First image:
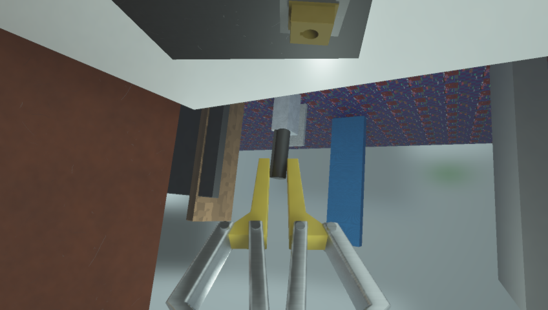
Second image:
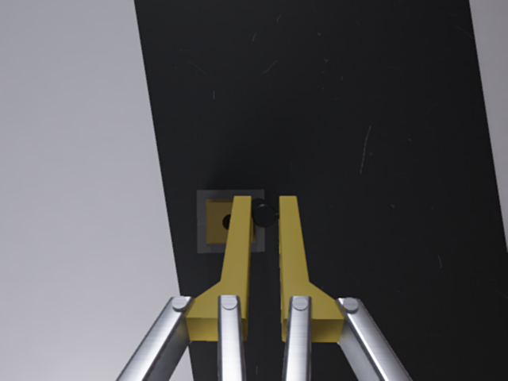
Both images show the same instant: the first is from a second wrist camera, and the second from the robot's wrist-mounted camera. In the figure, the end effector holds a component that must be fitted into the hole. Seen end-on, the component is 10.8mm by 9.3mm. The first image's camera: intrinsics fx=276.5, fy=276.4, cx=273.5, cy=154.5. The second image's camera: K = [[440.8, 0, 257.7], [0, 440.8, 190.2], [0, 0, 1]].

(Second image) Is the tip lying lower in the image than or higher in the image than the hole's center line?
higher
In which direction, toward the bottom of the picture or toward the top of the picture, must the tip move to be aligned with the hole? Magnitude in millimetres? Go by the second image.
down, 11 mm
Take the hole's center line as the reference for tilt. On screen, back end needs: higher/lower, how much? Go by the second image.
Higher, 4°
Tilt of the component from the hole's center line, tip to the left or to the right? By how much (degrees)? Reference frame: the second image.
left, 1°
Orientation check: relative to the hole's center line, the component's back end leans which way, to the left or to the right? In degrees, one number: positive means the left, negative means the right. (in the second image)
-1
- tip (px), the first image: (283, 130)
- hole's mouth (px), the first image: (310, 34)
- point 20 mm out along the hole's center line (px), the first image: (308, 62)
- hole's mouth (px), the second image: (231, 222)
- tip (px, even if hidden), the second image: (258, 207)
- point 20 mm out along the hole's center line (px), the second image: (231, 224)
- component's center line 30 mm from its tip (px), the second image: (264, 215)
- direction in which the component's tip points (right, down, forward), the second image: [-0.08, -0.06, 0.99]
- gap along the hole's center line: 63 mm
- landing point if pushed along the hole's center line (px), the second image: (251, 204)
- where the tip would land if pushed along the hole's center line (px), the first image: (291, 42)
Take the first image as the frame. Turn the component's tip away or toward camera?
toward
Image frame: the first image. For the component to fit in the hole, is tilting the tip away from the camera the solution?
No
